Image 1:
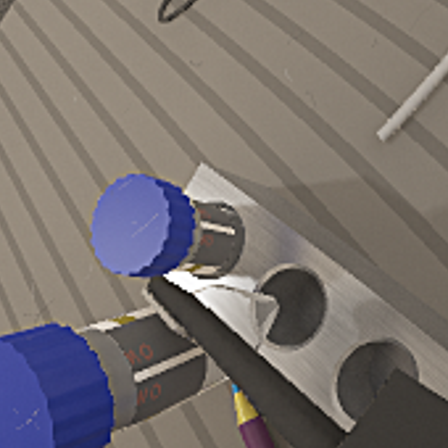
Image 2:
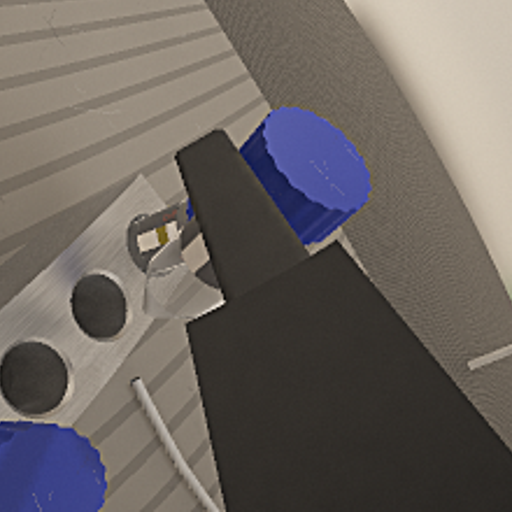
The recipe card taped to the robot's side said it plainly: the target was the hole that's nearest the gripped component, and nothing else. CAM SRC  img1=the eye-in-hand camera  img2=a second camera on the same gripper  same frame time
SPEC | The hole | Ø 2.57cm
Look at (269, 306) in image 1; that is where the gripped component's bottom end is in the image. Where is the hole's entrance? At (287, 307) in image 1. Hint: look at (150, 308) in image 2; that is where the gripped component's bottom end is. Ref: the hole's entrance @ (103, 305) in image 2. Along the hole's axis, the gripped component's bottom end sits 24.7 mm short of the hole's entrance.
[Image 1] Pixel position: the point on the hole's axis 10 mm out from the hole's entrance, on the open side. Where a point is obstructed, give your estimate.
(274, 307)

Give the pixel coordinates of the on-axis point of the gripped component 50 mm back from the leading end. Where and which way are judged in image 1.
(142, 363)

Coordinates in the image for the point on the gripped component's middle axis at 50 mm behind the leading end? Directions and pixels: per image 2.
(236, 237)

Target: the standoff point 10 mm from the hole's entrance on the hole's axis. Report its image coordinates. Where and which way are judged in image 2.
(121, 301)

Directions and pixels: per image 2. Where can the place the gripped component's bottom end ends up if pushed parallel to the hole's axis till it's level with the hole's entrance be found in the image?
(102, 319)

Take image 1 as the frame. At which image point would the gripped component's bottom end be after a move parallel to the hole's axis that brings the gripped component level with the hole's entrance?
(302, 306)

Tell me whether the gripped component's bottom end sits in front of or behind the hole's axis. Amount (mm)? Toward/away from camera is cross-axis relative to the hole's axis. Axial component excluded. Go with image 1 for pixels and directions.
In front, 5.5 mm

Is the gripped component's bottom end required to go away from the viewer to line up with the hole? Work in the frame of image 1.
Yes

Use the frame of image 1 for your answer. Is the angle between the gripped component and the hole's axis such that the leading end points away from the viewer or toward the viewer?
Toward

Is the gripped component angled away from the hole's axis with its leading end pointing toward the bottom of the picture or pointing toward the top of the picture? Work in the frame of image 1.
Up

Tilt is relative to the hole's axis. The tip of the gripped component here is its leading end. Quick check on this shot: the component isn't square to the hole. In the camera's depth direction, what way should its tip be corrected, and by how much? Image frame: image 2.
Toward the camera, 12°

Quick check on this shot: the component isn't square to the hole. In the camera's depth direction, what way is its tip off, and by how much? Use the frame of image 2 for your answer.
Away from the camera, 12°

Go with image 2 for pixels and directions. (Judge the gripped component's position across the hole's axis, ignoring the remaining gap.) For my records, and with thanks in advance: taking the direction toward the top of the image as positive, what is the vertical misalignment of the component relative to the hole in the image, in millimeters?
-5.2 mm

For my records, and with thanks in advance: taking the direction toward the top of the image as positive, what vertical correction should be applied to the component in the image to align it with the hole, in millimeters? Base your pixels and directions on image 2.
+5.2 mm
